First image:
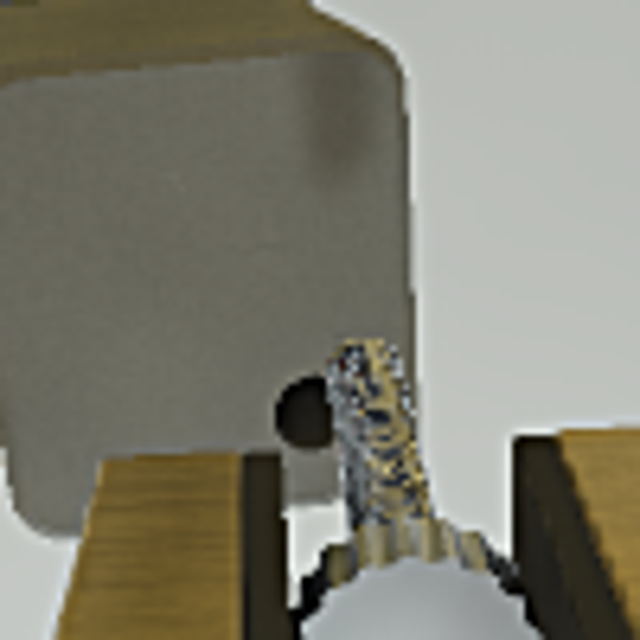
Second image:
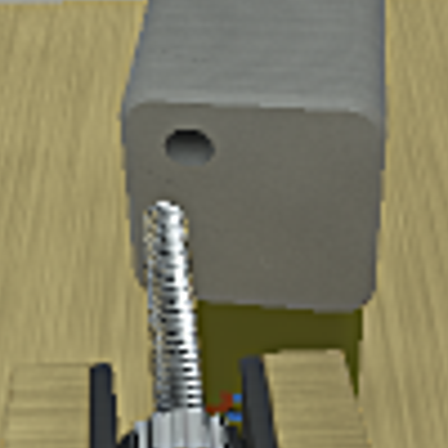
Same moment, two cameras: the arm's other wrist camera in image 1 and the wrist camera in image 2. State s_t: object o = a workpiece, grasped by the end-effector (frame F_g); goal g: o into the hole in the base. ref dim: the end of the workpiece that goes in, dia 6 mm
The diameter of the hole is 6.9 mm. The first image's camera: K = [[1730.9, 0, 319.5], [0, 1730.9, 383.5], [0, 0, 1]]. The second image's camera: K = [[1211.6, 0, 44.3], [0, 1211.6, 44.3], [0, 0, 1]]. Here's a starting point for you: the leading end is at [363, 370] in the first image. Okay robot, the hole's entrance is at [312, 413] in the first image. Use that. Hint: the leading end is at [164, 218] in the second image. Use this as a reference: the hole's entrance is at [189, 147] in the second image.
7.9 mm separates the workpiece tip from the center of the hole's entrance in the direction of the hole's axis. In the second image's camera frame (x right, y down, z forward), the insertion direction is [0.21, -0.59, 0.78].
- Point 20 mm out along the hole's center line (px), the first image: [372, 503]
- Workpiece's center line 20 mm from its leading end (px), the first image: [383, 480]
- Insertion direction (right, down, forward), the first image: [-0.23, -0.32, 0.92]
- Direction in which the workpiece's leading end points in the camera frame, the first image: [-0.05, -0.39, 0.92]
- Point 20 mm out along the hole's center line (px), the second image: [170, 252]
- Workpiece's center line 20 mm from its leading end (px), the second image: [172, 325]
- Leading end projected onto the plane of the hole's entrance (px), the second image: [171, 180]
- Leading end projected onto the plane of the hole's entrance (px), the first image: [340, 341]
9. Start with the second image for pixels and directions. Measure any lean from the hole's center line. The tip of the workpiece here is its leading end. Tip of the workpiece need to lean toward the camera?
Yes
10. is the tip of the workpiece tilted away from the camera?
yes
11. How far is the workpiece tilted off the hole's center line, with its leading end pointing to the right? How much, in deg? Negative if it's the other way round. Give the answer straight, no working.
-10
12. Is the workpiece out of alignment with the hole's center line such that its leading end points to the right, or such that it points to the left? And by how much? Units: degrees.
Left, 10°
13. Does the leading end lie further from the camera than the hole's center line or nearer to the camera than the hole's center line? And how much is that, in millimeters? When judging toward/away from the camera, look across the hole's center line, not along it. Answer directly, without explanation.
Further, 6.6 mm
